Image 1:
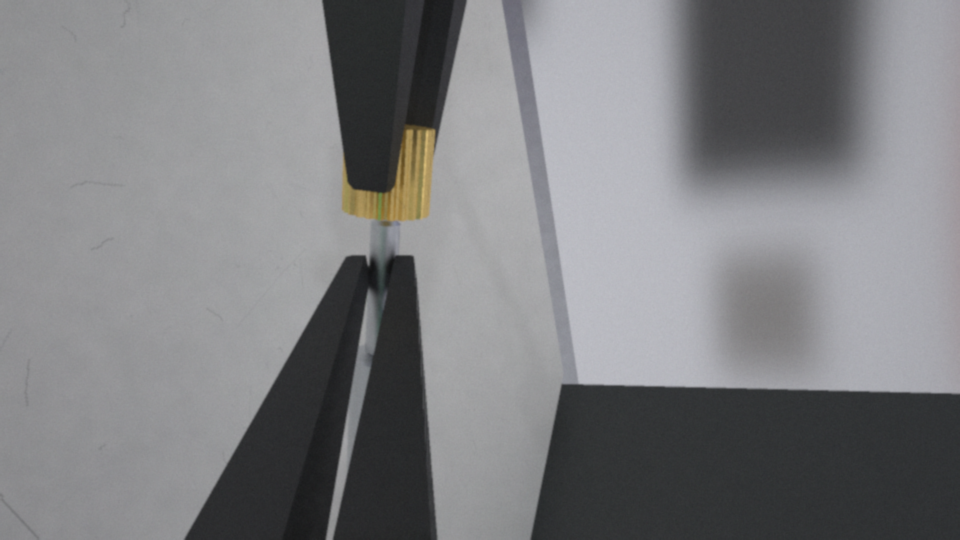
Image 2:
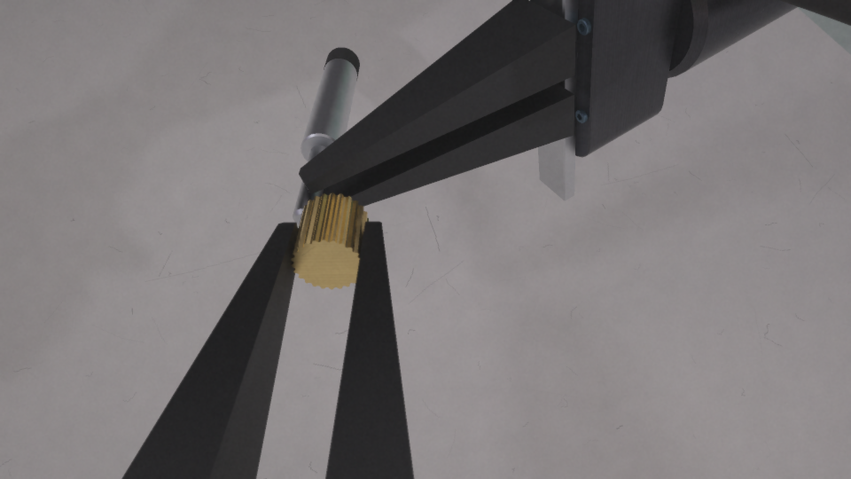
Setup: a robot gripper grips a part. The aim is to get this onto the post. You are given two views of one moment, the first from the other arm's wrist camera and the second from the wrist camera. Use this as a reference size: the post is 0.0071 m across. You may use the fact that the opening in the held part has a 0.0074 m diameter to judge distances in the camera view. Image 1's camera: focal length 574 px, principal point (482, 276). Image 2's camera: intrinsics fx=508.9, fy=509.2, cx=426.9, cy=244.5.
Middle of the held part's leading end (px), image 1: (386, 211)
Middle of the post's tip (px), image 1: (385, 218)
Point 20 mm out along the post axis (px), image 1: (390, 133)
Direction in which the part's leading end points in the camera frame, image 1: [-0.10, 0.95, 0.29]
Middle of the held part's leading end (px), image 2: (335, 218)
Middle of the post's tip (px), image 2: (304, 220)
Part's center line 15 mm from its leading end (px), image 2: (329, 256)
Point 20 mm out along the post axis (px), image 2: (291, 269)
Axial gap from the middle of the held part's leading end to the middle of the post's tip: 4.0 mm
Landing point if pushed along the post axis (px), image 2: (337, 209)
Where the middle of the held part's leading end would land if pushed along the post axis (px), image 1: (385, 229)
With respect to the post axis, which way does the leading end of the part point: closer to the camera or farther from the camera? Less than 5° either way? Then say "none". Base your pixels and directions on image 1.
none
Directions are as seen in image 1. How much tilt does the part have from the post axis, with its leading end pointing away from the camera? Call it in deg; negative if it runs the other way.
+1
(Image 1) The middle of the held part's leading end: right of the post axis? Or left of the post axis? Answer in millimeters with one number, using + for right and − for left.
0.0
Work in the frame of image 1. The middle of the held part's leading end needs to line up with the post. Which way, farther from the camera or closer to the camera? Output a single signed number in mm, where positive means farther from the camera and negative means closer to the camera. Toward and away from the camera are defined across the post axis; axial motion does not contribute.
+11.2
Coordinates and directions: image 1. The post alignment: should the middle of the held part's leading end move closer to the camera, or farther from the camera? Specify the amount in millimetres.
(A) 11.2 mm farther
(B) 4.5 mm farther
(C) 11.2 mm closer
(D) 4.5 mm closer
A
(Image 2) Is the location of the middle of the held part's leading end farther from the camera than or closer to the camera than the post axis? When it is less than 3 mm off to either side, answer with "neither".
Closer
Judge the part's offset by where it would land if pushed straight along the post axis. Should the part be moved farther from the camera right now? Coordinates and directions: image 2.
Yes
